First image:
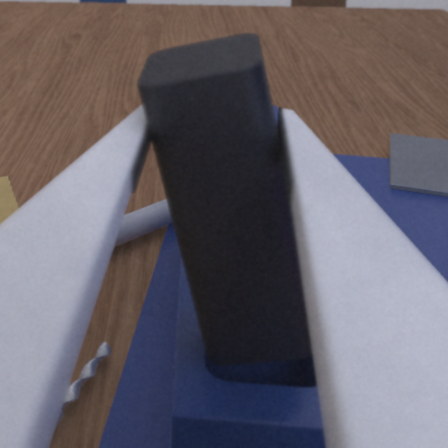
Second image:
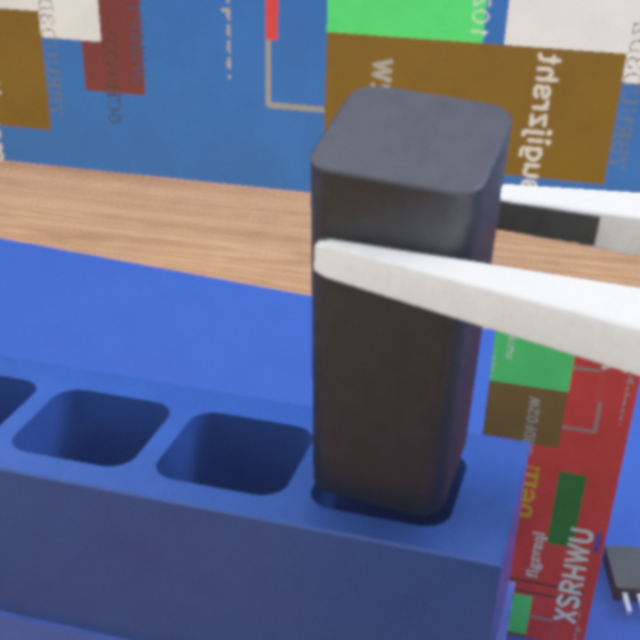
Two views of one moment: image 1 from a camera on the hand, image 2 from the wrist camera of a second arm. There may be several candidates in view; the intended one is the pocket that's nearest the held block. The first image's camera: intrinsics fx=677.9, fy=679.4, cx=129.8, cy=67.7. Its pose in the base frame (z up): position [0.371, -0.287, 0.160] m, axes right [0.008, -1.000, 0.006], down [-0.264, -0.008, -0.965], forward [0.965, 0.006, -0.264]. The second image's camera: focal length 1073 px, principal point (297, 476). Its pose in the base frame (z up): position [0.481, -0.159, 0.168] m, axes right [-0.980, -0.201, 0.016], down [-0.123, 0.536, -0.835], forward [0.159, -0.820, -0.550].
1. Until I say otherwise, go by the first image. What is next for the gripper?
Swing the held block's top 14° right and 4° away from the camera, pivoting on its bottom. Roll it 3° counterclockwise, as seen from its top. Then slide it straight in.
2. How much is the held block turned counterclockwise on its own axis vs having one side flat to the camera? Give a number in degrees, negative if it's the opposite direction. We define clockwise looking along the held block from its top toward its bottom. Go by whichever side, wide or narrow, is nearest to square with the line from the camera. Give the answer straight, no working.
-7
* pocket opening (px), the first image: (261, 344)
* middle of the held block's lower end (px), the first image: (260, 325)
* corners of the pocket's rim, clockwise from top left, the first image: (204, 306), (310, 313), (330, 389), (204, 380)
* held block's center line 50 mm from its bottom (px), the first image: (211, 108)
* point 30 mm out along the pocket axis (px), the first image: (270, 216)
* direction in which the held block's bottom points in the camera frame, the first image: [0.24, 0.93, 0.27]
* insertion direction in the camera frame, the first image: [-0.01, 0.96, 0.26]
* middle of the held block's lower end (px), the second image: (390, 457)
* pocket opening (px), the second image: (390, 478)
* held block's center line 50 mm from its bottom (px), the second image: (408, 205)
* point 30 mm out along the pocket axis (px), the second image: (402, 320)
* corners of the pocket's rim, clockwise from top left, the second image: (340, 433), (470, 455), (446, 531), (303, 504)
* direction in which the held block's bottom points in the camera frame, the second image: [0.02, 0.67, 0.74]
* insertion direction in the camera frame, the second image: [-0.02, 0.84, 0.55]
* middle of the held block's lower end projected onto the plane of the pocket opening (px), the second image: (389, 480)
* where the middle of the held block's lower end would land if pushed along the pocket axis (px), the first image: (259, 344)
